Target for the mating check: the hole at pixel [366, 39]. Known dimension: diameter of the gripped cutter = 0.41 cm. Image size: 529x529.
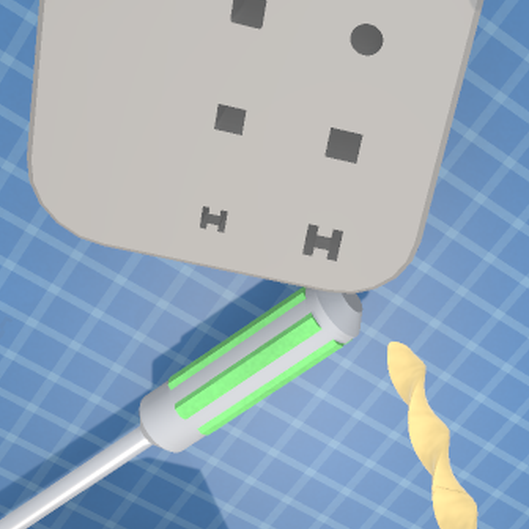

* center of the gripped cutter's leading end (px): (401, 351)
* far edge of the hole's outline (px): (364, 55)
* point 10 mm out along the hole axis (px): (361, 61)
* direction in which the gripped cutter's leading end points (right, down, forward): [-0.31, -0.57, 0.76]
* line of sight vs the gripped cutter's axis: 43 degrees
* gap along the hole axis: 41 mm
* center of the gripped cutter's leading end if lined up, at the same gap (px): (339, 149)
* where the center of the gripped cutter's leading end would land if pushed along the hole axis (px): (411, 202)

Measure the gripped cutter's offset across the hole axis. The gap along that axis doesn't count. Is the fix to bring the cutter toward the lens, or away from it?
Toward the lens, 23 mm.

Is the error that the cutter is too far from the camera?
Yes

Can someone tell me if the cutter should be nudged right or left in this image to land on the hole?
It should be nudged left.

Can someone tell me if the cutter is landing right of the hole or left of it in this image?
It's landing right of it.

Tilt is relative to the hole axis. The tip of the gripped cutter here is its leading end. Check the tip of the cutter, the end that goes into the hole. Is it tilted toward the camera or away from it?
Toward the camera

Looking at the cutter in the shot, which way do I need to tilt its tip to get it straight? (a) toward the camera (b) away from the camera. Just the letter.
b
